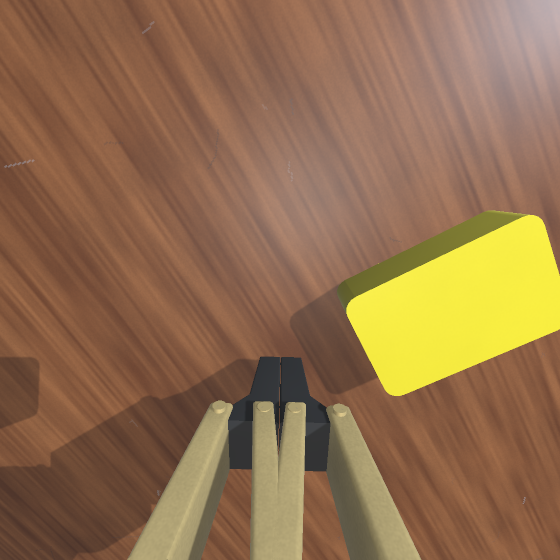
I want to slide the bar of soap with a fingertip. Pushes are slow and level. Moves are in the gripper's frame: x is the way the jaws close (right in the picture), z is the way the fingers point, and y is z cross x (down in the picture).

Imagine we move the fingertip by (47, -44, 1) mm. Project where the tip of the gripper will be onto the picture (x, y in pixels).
(396, 287)

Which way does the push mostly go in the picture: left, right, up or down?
right

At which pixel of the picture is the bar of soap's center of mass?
(443, 303)

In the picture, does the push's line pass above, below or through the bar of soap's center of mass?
Above it

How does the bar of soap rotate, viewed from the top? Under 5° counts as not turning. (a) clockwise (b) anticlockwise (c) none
a

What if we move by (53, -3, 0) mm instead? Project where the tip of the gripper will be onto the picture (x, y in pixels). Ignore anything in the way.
(397, 374)
